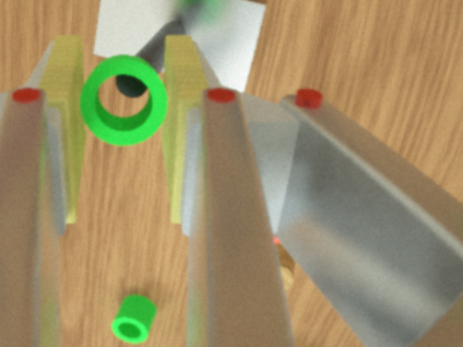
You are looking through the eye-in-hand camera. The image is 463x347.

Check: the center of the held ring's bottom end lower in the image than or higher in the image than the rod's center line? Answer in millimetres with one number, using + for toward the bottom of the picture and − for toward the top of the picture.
1.3

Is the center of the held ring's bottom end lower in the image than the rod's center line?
yes

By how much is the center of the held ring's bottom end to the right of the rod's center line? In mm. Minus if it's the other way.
-0.9

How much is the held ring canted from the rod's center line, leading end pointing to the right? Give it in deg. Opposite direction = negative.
-17

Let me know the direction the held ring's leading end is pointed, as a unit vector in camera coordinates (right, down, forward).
[0.00, -0.16, 0.99]

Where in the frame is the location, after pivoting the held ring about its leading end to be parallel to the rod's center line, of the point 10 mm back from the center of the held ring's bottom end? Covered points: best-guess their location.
(109, 108)

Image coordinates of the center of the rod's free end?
(131, 82)

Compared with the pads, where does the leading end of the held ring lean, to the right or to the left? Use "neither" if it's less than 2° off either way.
neither

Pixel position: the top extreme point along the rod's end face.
(131, 66)

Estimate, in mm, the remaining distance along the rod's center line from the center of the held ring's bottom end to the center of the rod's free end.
3.6 mm

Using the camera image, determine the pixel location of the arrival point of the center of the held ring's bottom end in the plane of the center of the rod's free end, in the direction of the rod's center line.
(128, 86)

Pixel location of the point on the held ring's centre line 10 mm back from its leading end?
(123, 98)

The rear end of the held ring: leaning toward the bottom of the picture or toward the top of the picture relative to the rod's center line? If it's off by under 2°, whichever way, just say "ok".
up

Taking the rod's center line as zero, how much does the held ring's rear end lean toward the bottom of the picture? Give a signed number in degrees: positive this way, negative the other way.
-14
